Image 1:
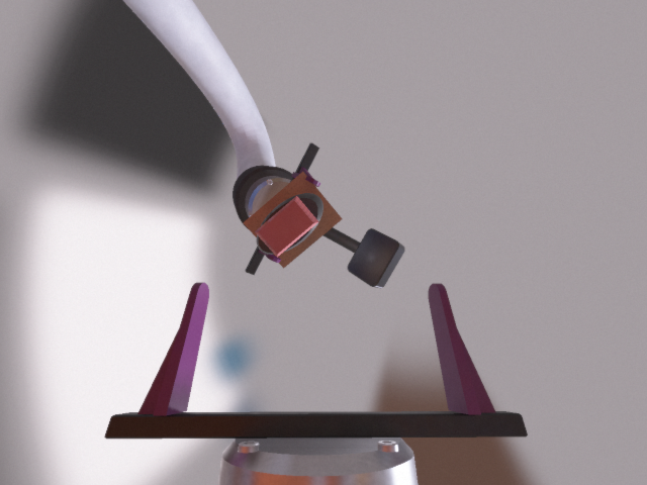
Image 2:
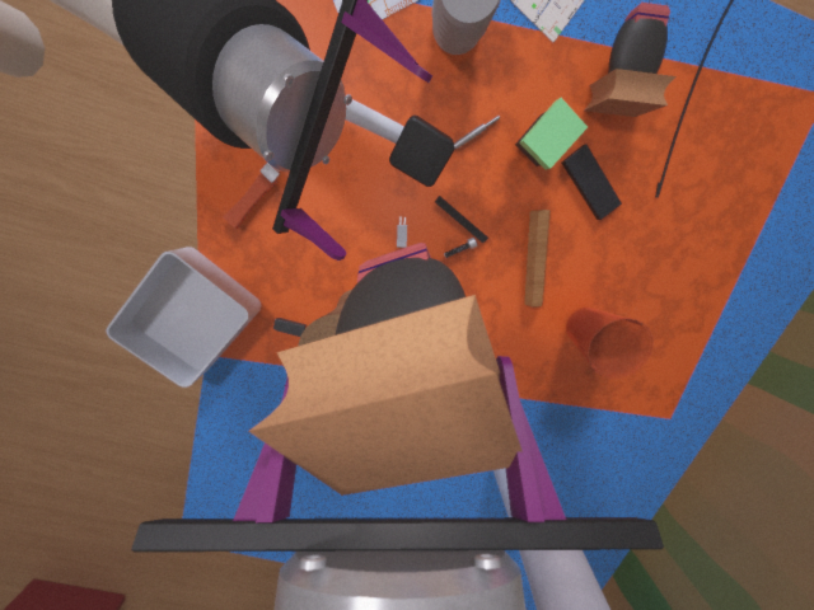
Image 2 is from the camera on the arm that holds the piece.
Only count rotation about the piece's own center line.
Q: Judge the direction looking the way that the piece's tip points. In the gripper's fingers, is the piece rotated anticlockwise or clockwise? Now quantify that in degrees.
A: anticlockwise, 22°

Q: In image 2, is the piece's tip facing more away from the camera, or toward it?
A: away
